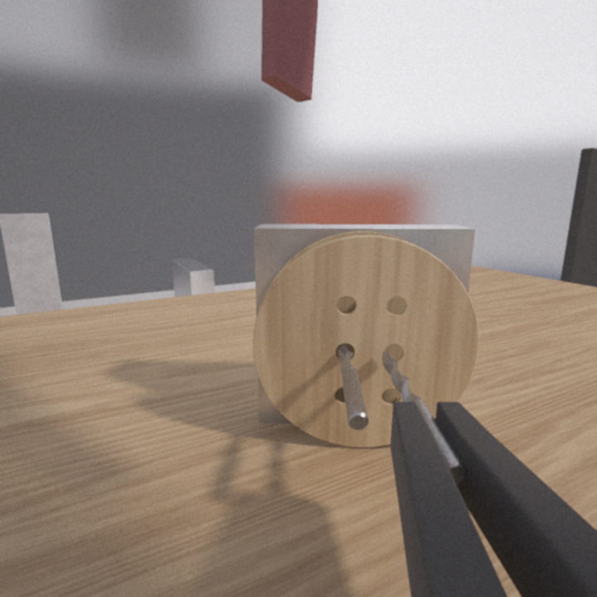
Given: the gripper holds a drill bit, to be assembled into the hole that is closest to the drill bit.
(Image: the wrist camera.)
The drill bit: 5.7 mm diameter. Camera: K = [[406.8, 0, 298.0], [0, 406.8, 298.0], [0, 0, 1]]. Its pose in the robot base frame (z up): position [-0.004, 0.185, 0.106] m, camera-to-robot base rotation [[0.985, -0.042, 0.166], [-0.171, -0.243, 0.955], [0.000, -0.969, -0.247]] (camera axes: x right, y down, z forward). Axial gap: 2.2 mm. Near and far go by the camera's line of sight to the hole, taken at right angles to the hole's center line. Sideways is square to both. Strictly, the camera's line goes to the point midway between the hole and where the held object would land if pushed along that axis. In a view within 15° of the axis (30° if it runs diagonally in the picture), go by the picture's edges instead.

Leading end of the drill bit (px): (386, 357)
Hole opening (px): (393, 352)
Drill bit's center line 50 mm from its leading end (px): (427, 427)
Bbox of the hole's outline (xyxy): [384, 343, 403, 362]
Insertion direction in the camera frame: [0.04, -0.25, 0.97]
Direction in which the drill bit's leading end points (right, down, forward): [-0.02, -0.25, 0.97]
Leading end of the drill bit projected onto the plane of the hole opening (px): (385, 354)
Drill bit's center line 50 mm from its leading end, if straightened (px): (417, 426)

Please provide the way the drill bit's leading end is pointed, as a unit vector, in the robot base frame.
[0.16, 0.99, 0.00]

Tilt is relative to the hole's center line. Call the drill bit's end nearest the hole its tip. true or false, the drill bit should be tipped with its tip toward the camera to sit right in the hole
false

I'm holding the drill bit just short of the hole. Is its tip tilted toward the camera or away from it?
Toward the camera.

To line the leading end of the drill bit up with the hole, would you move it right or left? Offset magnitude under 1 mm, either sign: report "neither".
Right

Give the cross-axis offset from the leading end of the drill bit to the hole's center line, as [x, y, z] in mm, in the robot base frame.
[3.1, -0.7, 0.9]
